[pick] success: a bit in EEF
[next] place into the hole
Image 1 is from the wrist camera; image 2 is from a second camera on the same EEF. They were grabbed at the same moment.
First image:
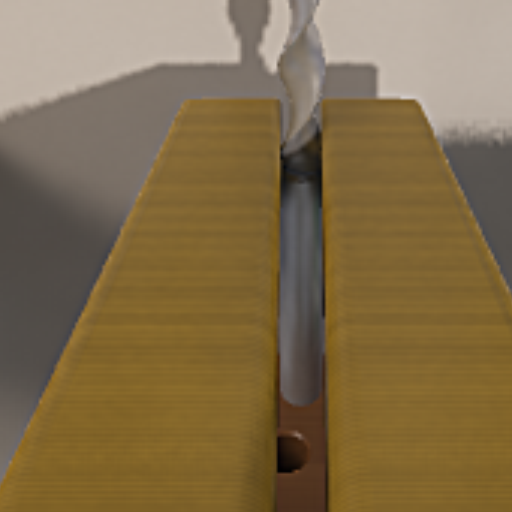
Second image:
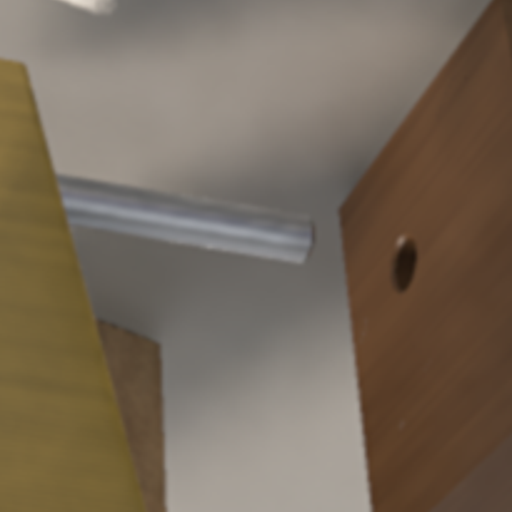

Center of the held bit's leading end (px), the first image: (301, 391)
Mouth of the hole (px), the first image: (286, 451)
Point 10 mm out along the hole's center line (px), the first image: (285, 362)
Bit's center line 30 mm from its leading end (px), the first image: (301, 74)
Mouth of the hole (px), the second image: (403, 263)
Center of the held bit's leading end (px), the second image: (307, 239)
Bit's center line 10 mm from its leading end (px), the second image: (156, 214)
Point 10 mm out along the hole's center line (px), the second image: (256, 239)
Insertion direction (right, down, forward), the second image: [0.97, 0.18, 0.17]
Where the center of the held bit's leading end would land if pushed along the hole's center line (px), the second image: (411, 257)
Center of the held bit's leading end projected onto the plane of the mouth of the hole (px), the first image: (301, 453)
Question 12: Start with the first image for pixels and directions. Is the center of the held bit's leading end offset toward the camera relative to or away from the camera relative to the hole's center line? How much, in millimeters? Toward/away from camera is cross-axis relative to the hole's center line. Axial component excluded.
0 mm
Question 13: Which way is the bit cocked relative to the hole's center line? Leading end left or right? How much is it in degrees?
0°
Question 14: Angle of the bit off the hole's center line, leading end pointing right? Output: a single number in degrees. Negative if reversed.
0
